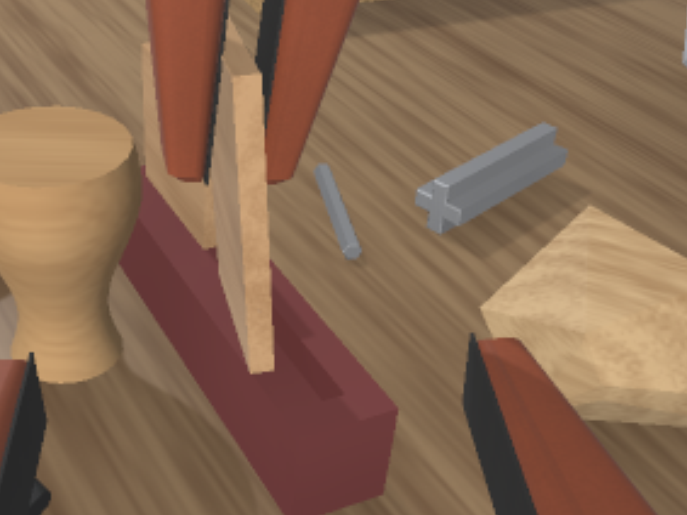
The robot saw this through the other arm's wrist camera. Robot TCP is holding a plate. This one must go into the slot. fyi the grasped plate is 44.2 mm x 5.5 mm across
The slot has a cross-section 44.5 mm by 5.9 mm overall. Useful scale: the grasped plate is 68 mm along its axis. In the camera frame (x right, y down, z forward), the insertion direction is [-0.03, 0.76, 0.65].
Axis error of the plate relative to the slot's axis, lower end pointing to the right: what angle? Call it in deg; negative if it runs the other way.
5
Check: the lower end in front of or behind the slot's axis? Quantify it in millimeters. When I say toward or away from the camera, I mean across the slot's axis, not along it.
1 mm behind
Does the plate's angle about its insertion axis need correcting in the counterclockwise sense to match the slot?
Yes.
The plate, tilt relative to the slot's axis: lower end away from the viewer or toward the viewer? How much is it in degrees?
4° toward
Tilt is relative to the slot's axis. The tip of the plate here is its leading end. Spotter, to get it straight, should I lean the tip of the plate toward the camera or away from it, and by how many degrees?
Away from the camera, 4°
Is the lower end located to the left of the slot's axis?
yes
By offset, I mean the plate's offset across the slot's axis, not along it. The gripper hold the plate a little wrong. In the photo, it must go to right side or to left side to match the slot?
Right side
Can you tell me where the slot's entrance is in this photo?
[289, 341]
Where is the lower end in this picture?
[244, 319]
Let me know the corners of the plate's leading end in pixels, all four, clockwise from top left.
[219, 275], [240, 272], [274, 371], [249, 374]
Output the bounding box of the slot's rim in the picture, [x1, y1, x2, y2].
[239, 289, 345, 401]
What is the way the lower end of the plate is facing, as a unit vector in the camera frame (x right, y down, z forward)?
[0.06, 0.80, 0.59]
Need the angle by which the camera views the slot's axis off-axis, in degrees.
52
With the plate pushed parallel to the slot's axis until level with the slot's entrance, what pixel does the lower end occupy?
[244, 337]
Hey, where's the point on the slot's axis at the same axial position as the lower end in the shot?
[290, 324]
